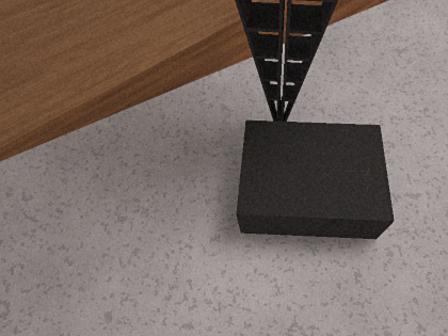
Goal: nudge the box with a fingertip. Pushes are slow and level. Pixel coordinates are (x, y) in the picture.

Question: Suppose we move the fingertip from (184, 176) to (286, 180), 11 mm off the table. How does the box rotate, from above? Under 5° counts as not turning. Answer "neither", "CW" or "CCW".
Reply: neither
